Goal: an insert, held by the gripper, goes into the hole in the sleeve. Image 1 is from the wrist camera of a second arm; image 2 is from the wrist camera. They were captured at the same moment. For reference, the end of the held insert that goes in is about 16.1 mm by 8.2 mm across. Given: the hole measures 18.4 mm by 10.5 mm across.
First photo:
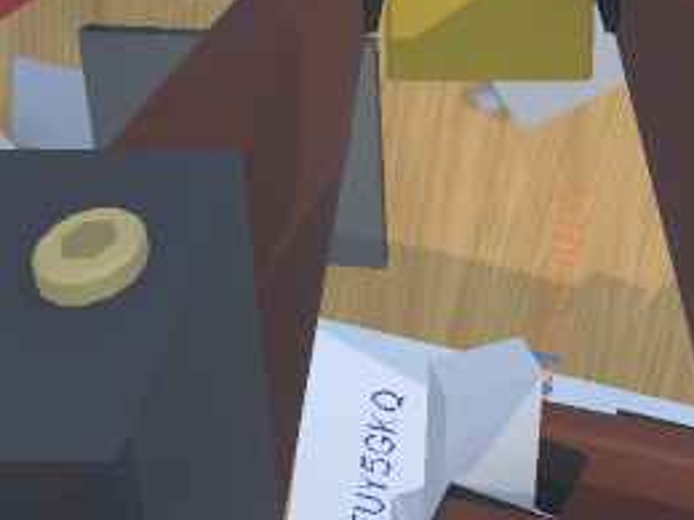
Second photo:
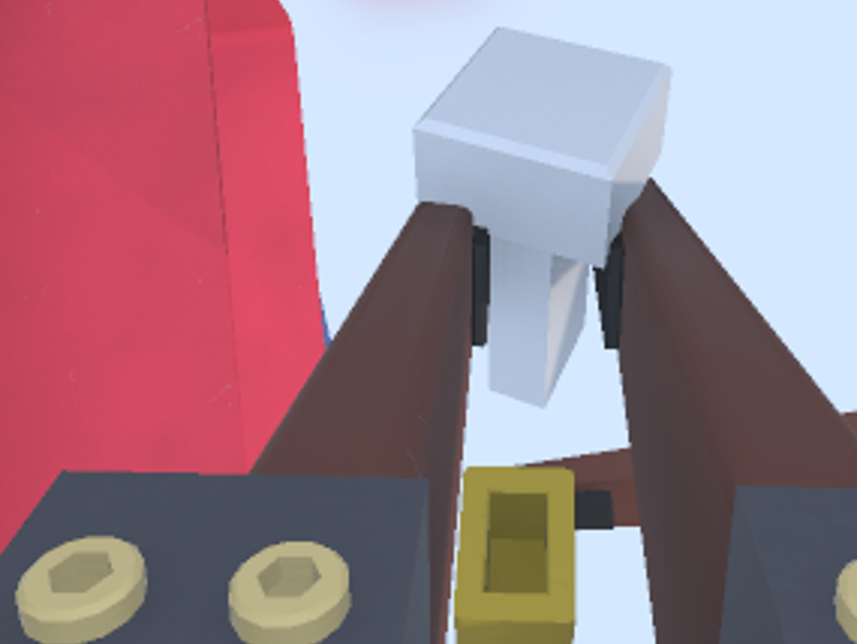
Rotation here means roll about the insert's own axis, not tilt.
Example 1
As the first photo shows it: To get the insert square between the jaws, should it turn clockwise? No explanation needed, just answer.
yes
